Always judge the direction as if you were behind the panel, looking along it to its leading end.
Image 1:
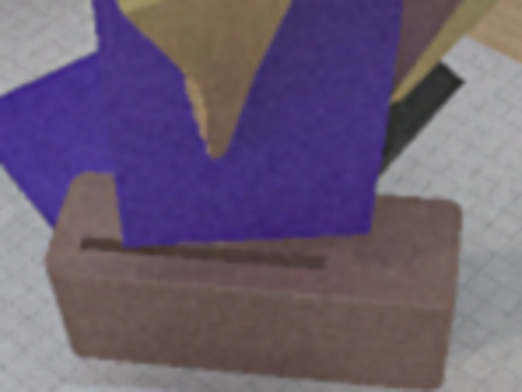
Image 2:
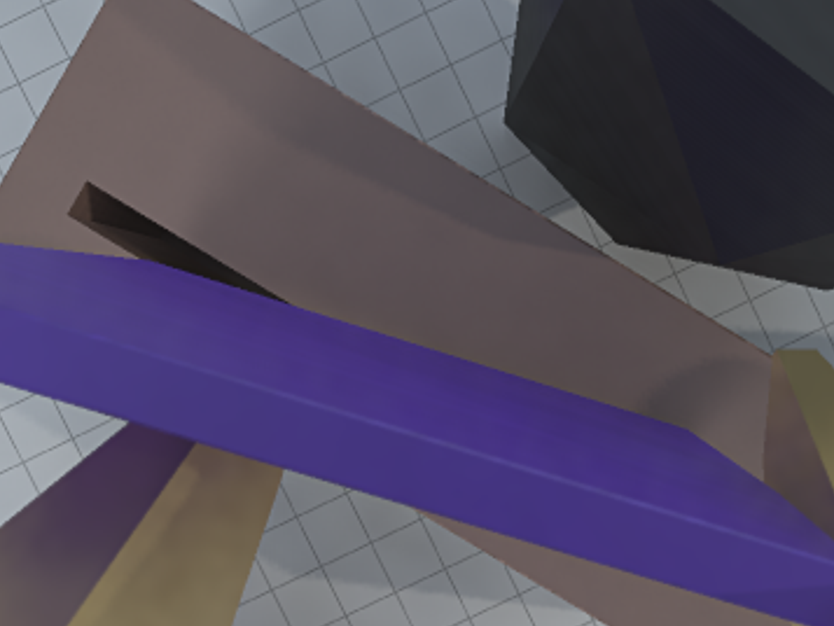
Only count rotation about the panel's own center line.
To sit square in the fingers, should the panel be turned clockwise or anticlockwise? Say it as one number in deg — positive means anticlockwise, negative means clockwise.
17.1
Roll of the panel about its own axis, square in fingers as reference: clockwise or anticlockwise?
Clockwise
